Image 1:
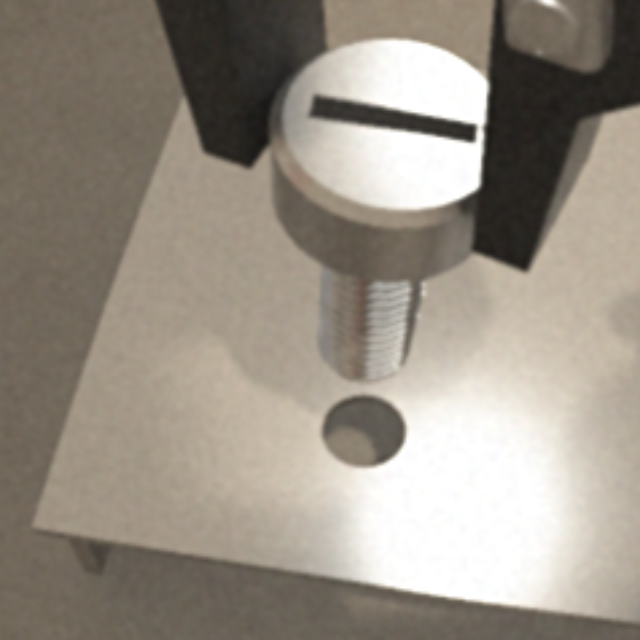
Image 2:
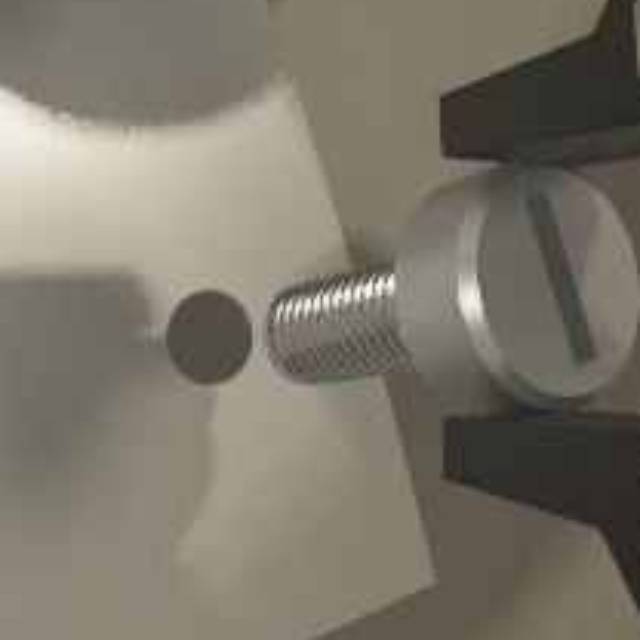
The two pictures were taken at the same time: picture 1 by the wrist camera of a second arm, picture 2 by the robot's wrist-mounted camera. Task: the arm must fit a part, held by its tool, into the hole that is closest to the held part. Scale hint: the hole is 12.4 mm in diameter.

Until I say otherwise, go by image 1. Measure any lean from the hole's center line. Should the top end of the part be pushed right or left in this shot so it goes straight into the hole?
Left.

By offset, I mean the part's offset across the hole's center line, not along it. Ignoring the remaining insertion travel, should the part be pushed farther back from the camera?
Yes.

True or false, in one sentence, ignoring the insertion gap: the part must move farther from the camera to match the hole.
True, it must move farther from the camera.

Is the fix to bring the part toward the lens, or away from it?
Away from the lens, 1.2 mm.

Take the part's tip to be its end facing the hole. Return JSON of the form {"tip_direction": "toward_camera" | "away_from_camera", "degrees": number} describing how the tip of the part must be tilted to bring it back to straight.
{"tip_direction": "toward_camera", "degrees": 7}
